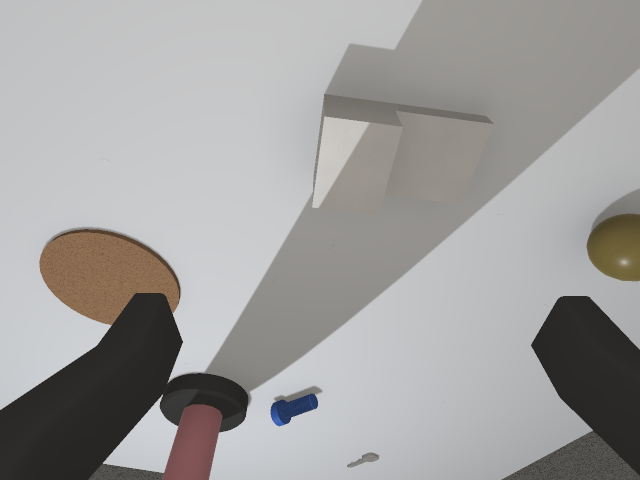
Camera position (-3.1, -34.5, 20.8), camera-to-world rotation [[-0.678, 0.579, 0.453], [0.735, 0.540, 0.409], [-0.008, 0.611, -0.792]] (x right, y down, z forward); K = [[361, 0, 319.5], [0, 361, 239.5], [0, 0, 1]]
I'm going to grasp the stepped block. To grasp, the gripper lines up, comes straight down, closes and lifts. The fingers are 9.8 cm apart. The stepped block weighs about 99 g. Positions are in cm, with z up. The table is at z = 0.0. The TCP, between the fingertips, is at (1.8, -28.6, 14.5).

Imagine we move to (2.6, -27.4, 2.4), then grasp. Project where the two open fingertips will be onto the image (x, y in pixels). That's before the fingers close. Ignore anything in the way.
(259, 166) and (435, 167)

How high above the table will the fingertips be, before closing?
2.4 cm

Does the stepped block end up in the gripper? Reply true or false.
true

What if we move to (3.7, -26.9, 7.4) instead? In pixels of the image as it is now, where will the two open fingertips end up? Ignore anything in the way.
(237, 235) and (447, 236)

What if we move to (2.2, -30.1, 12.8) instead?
(139, 257) and (475, 259)

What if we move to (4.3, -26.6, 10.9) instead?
(217, 302) and (463, 304)

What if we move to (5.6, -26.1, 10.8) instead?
(212, 322) and (443, 323)

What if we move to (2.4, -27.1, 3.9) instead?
(260, 179) and (447, 180)

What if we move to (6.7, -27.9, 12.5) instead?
(145, 347) and (402, 349)

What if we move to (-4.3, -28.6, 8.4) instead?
(328, 83) and (632, 84)

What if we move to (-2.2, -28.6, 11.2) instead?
(280, 164) and (621, 166)
